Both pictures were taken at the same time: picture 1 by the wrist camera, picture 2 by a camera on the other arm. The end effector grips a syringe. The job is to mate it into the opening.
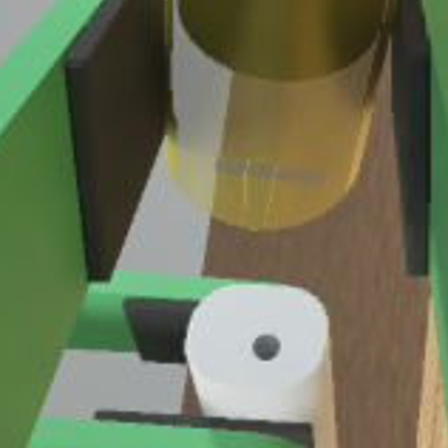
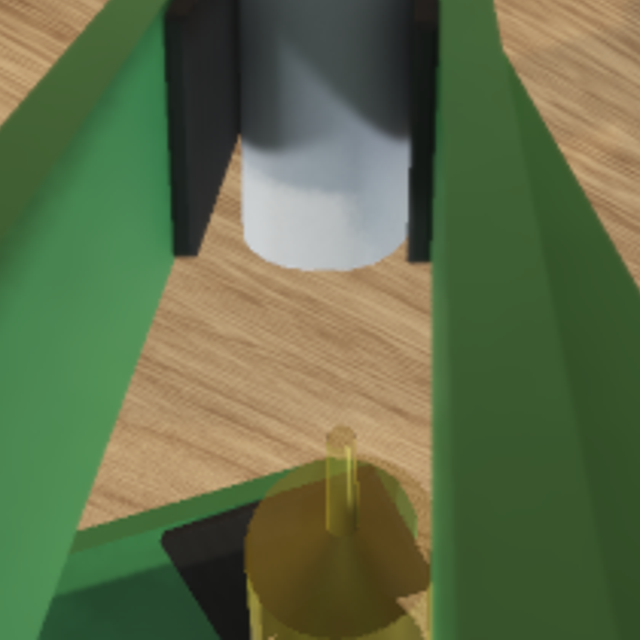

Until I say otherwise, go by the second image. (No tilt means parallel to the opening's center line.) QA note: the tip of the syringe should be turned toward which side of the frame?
Right
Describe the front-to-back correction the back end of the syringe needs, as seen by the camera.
Leaning toward the camera
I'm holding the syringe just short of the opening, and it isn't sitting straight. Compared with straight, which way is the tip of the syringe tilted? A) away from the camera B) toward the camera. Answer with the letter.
B
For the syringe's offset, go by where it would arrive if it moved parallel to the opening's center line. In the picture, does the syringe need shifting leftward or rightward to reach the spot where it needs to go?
It needs shifting leftward.
